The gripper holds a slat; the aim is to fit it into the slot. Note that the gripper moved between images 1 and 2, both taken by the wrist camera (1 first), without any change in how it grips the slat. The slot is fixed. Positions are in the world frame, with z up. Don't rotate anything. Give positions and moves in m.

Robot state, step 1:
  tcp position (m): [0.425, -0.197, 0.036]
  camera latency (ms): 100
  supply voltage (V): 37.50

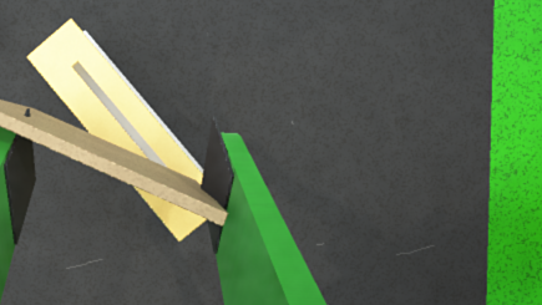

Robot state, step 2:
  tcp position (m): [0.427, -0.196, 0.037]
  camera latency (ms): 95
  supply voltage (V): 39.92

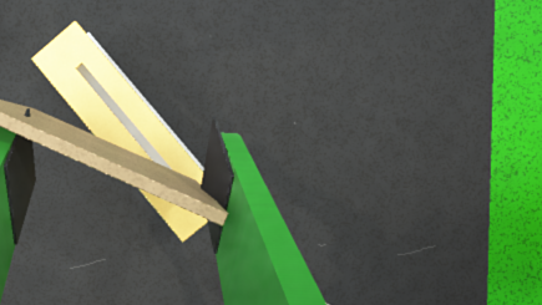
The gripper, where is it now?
[0.427, -0.196, 0.037]
